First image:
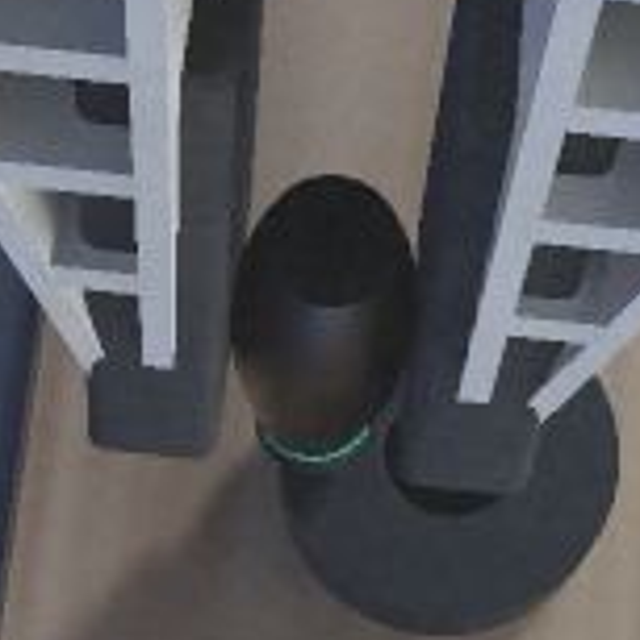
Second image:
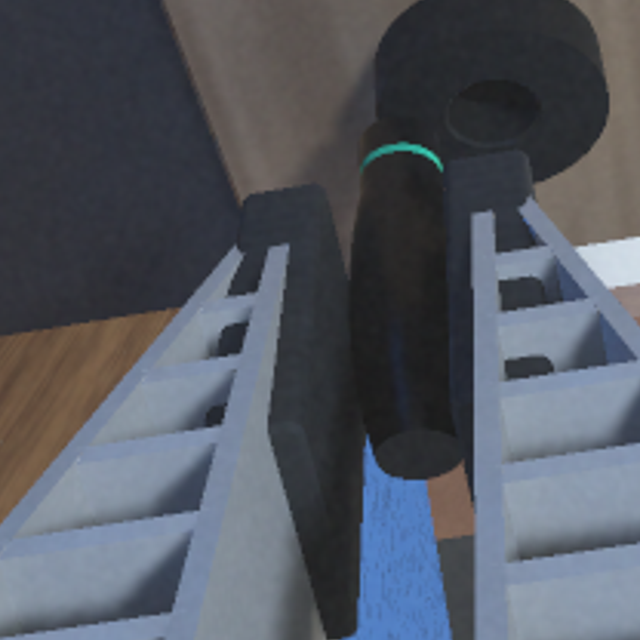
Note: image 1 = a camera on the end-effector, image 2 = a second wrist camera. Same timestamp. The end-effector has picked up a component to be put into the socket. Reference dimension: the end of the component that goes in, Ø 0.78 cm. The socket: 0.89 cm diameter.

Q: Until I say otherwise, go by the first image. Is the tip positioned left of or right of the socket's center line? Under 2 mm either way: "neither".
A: Left
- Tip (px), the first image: (311, 417)
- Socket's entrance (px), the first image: (449, 451)
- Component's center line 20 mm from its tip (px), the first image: (322, 327)
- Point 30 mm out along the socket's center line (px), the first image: (497, 315)
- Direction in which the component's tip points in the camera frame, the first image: [-0.01, 0.24, 0.97]
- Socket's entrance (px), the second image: (493, 114)
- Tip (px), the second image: (398, 142)
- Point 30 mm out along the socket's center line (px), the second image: (525, 369)
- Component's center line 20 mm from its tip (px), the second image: (409, 307)
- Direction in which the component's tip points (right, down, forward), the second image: [-0.06, -0.67, 0.74]
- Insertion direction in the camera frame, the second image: [-0.06, -0.67, 0.74]
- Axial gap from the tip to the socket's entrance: 2.2 mm
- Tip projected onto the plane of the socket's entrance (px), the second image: (397, 125)
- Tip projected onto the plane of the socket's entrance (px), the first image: (310, 426)
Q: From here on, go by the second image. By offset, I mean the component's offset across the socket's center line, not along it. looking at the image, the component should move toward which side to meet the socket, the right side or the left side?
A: the right side
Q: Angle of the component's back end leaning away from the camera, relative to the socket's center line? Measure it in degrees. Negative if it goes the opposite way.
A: 0.0
